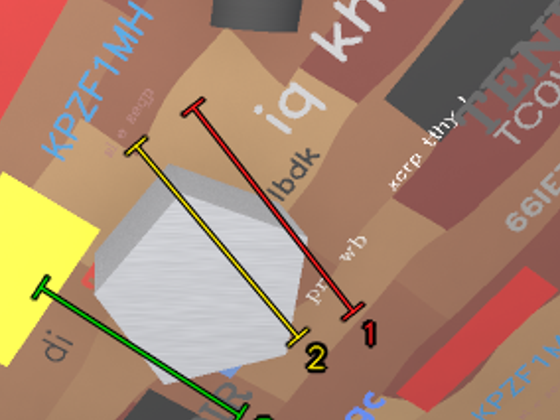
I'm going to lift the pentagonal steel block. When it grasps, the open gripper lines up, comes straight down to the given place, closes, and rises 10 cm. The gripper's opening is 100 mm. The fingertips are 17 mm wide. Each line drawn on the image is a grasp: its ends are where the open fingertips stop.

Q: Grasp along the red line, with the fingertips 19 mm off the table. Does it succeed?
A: No
